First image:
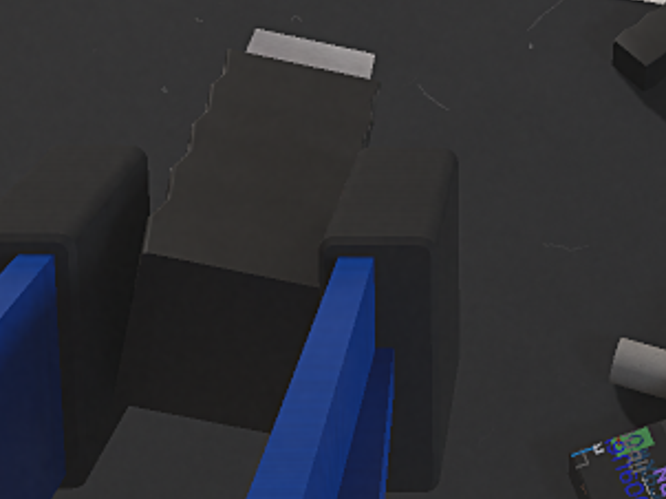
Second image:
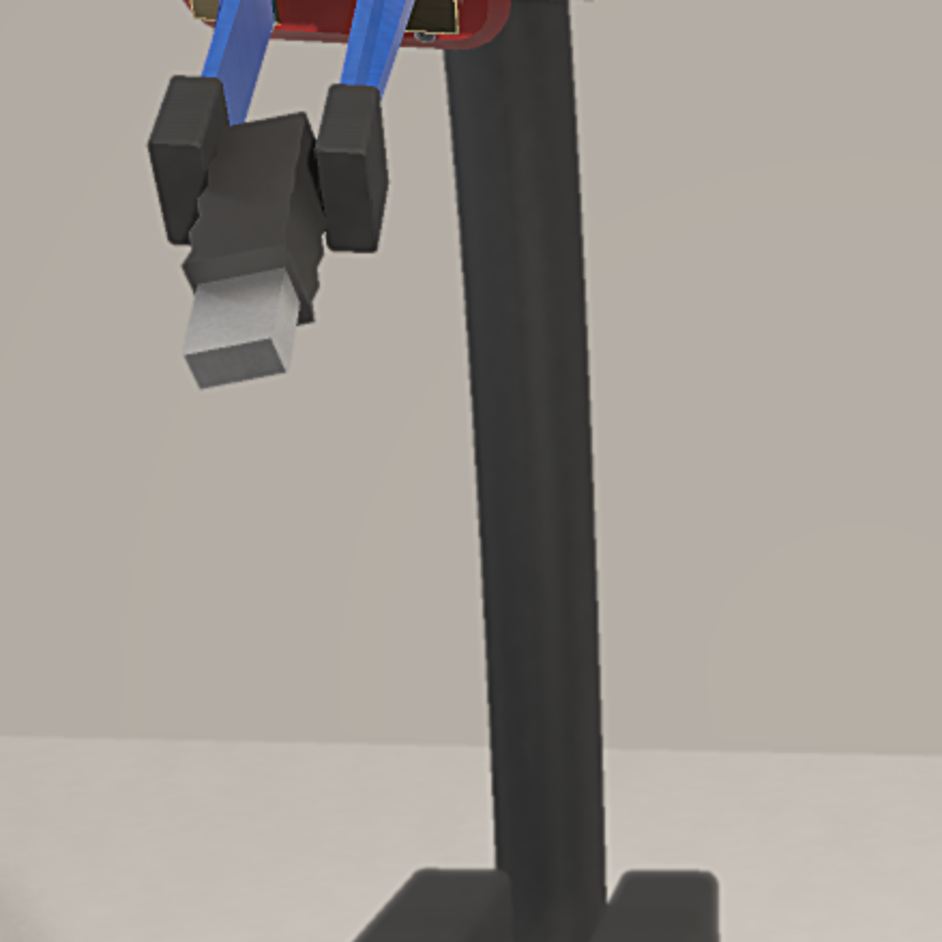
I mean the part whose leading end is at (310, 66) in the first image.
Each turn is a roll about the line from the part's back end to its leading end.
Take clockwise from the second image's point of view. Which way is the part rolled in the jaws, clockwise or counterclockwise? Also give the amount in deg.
14° counterclockwise
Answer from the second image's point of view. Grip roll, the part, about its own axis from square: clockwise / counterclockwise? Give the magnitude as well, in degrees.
14° counterclockwise
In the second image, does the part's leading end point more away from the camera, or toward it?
Toward
